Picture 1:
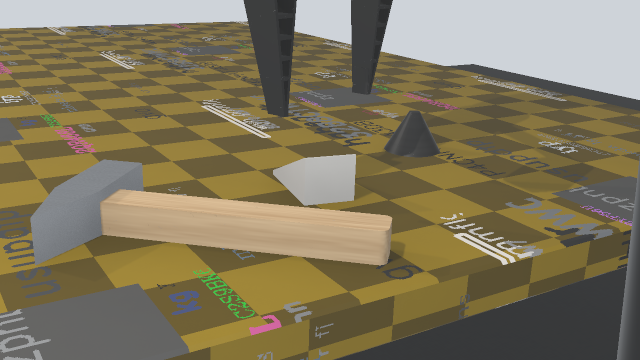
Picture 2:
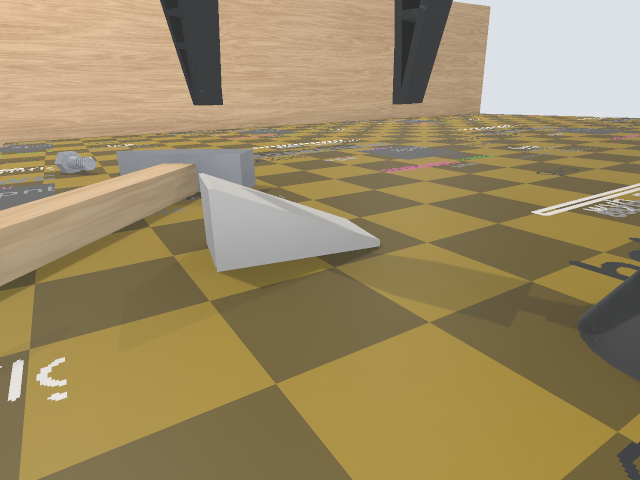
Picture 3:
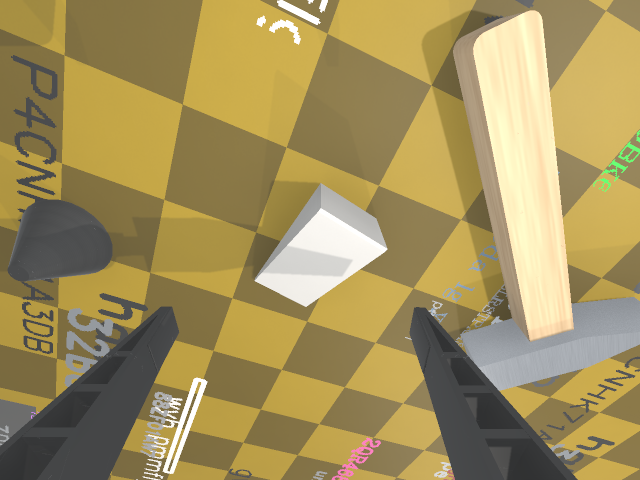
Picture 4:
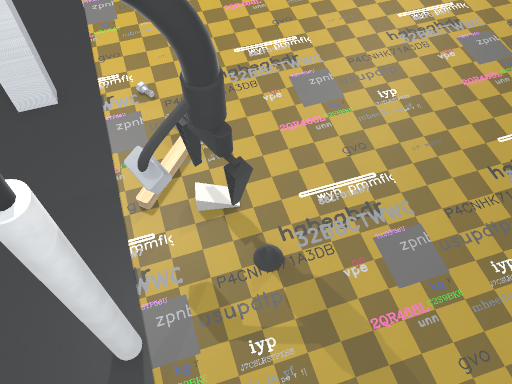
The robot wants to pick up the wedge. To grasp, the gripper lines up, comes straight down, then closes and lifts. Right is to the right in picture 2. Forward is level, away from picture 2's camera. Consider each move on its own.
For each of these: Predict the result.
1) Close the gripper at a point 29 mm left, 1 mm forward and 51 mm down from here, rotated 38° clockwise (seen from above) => It's held firmly, and lifts cleanly.
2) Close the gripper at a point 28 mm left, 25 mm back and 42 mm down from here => A finger catches its edge, and pushes it aside.
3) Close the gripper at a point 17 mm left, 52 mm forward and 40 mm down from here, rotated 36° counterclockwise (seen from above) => The fingers miss it, and close on air.
